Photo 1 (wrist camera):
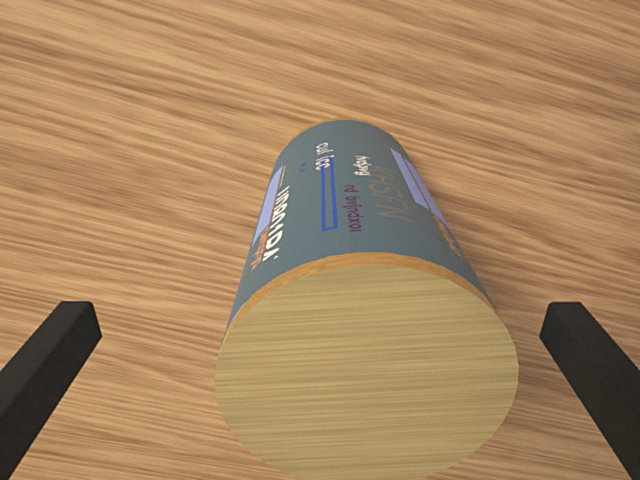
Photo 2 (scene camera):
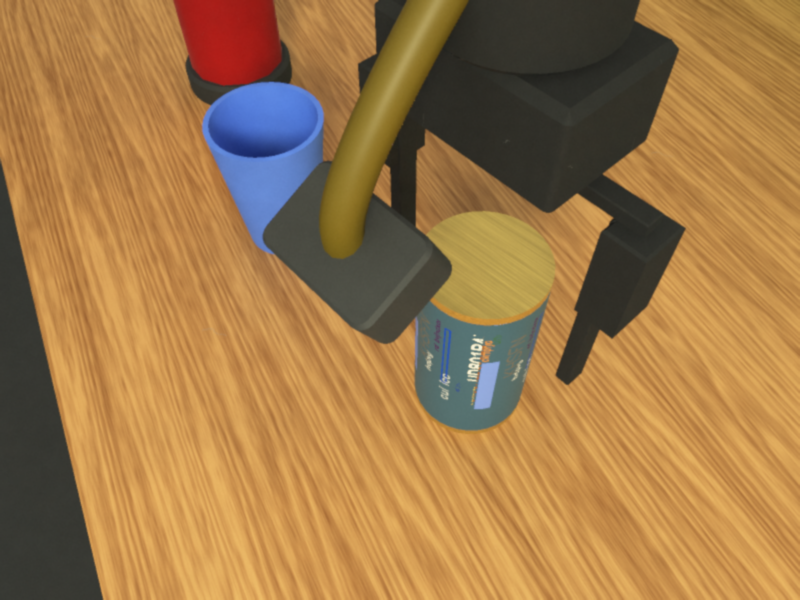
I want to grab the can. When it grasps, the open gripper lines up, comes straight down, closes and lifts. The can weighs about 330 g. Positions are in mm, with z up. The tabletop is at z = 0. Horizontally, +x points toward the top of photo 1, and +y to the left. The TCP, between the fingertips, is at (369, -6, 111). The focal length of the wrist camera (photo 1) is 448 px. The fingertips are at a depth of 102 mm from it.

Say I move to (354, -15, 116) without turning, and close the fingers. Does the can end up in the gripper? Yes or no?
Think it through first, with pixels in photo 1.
Open fingertips: (143, 380) and (574, 381)
Their height above the table: 116 mm
Way in: clear.
The fingers overlap it by 6 mm from their tips.
Width at the pads: 65 mm
Once gripped, the pads press on it head-on.
Weight: about 330 g
Center of mass: (349, 255), 2 mm horizontally from the middle of where it's gripped
The pads can hold that.
Answer: Yes

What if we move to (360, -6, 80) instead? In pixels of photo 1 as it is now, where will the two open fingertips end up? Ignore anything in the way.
(152, 274) and (488, 274)

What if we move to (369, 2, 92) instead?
(100, 271) and (477, 272)

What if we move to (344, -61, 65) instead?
(333, 289) and (624, 290)

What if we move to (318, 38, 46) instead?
(91, 317) and (335, 317)
